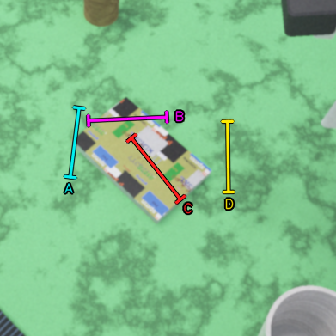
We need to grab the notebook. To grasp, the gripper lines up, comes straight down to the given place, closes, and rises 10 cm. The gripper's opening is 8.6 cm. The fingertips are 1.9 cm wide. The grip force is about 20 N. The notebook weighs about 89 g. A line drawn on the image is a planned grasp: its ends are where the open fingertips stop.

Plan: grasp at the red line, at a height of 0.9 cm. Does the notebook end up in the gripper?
No.
